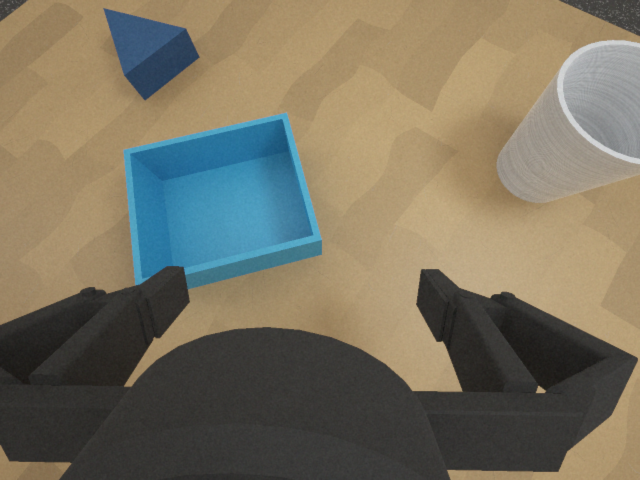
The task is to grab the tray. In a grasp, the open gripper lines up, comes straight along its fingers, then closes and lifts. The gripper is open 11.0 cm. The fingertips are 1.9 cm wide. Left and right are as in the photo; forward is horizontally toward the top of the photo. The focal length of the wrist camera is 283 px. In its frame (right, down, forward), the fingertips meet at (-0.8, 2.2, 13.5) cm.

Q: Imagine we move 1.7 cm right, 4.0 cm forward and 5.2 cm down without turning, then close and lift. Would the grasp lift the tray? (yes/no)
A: no
